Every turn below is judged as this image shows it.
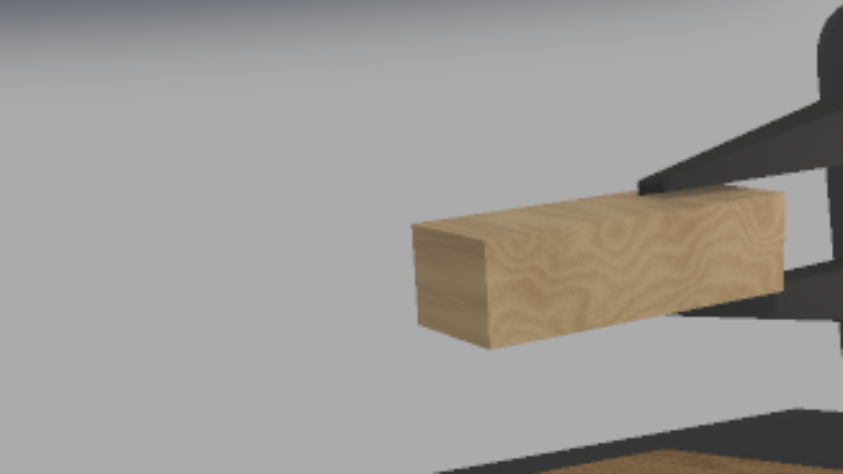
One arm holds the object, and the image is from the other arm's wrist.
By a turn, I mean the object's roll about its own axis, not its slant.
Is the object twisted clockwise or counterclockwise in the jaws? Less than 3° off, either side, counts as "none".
Clockwise
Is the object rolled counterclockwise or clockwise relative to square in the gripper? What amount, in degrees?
Clockwise, 9°
